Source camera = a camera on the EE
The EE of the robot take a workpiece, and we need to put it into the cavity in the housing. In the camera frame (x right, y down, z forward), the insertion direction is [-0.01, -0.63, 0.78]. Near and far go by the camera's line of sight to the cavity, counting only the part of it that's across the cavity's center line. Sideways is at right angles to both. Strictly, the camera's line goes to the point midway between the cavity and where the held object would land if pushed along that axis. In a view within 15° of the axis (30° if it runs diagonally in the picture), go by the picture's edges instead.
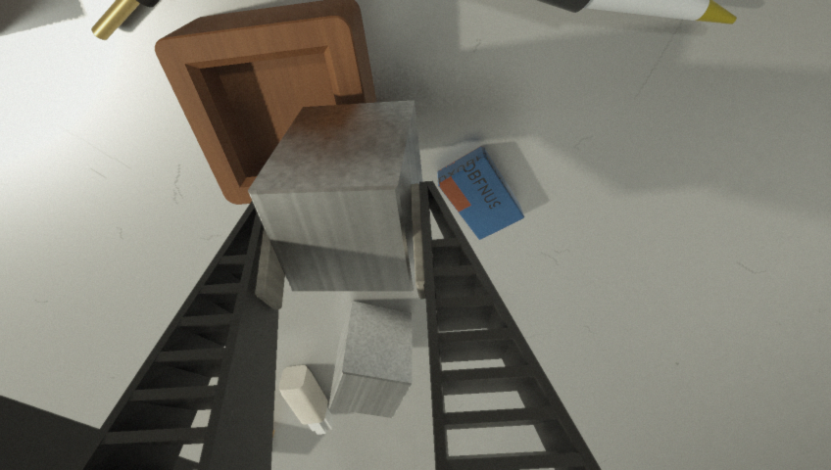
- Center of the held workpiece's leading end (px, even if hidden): (367, 152)
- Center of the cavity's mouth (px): (279, 124)
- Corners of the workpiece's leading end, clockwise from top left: (306, 107), (412, 101), (422, 192), (330, 195)
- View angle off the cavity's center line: 29°
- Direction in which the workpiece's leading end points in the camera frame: [0.08, -0.66, 0.75]
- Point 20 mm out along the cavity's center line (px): (257, 161)
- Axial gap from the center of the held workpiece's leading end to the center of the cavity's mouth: 4.2 mm
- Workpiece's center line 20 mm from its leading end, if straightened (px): (361, 194)
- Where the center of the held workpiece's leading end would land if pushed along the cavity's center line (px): (369, 145)
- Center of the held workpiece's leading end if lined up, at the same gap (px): (275, 131)
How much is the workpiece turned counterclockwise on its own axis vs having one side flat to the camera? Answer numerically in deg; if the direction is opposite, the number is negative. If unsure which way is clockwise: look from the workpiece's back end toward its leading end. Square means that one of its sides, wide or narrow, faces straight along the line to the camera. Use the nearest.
25
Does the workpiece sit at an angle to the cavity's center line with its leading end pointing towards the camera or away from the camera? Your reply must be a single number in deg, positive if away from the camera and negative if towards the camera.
-5
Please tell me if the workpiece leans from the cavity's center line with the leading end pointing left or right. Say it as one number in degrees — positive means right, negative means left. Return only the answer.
4
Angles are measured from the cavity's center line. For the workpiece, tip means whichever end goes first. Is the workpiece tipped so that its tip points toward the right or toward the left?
Its tip points toward the right.
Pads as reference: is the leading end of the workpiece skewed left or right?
Right
